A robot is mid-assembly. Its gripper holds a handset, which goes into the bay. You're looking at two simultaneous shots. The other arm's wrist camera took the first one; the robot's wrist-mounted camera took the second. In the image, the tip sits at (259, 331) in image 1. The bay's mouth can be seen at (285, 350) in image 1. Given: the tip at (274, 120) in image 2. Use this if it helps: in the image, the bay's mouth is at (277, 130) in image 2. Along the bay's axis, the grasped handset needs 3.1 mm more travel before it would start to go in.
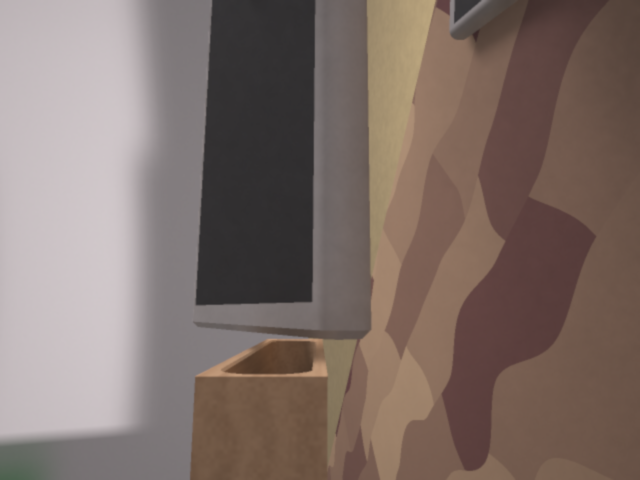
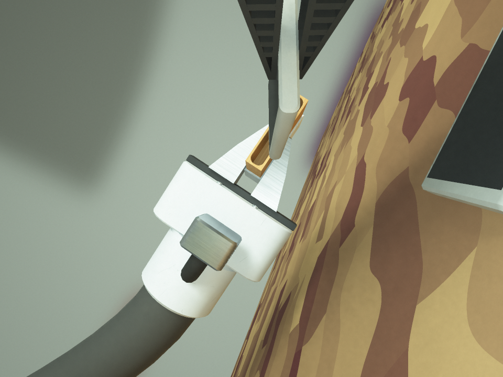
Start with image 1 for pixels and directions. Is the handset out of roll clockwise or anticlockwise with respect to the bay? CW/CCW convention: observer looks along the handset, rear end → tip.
Anticlockwise
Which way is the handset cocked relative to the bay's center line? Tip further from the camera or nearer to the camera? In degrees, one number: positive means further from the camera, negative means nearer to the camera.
0
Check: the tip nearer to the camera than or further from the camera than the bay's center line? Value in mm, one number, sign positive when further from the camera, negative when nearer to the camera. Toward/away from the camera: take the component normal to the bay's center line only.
4.7
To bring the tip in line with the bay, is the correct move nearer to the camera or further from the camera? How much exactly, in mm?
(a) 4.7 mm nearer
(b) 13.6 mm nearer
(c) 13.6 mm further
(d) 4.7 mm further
a
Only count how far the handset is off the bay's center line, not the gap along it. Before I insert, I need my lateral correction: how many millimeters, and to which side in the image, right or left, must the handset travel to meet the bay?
4.8 mm, right
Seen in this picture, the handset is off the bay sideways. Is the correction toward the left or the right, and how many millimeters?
Toward the right, 4.8 mm
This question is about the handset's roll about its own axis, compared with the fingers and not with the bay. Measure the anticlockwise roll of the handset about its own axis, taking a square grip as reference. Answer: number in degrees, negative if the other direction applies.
0
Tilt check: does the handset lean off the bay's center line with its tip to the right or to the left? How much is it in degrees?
0°
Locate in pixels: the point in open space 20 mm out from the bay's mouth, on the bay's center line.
(286, 240)
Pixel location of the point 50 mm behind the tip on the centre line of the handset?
(266, 88)
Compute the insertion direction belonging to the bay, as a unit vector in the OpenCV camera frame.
[0.00, 0.99, -0.17]
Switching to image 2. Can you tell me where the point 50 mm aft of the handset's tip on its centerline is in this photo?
(279, 91)
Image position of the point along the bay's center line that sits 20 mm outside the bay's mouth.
(279, 121)
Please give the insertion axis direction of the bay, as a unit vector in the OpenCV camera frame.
[0.01, 0.12, 0.99]
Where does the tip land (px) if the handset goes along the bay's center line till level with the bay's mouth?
(274, 121)
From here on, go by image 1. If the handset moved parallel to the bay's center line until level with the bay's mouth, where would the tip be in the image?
(258, 348)
